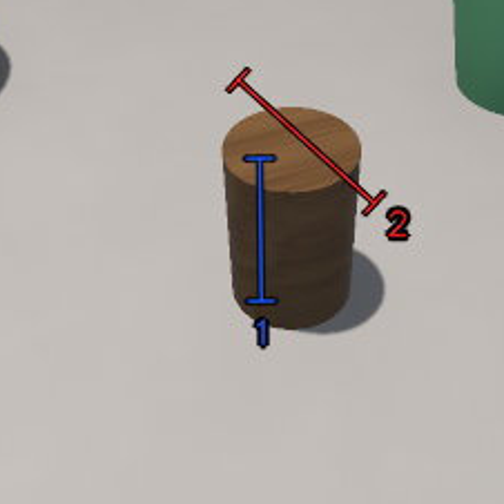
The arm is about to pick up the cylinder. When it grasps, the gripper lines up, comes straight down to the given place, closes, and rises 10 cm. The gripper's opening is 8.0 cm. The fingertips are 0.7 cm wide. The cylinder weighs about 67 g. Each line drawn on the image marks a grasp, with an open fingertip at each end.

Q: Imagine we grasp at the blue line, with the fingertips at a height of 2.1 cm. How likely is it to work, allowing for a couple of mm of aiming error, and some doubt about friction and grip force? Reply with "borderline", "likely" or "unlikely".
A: likely
